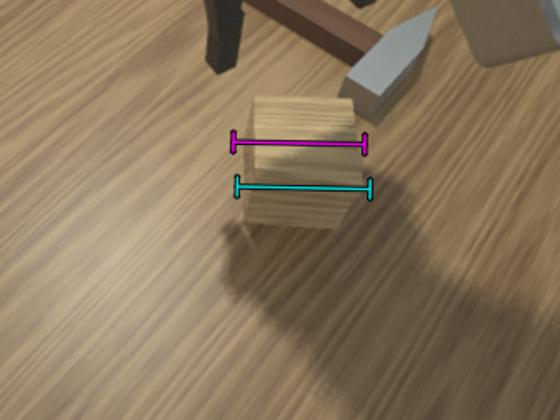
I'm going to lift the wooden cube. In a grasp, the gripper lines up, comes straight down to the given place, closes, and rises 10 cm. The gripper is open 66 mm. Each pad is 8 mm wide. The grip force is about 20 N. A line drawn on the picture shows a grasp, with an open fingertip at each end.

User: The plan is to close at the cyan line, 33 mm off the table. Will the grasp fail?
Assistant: No
